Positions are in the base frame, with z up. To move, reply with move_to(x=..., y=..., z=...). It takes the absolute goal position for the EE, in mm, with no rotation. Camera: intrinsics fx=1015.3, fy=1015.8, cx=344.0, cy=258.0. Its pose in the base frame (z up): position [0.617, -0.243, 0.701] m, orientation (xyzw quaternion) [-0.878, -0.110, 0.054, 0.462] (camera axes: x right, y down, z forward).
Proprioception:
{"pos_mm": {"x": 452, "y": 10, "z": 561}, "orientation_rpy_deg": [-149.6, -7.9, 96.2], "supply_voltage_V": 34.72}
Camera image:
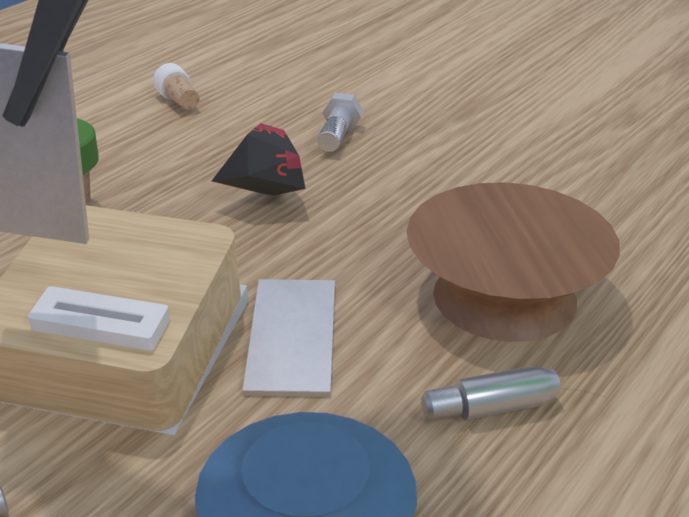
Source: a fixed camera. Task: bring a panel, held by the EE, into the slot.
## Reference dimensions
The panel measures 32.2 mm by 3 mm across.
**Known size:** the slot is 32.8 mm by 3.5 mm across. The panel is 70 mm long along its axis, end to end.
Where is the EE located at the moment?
{"x": 452, "y": 10, "z": 561}
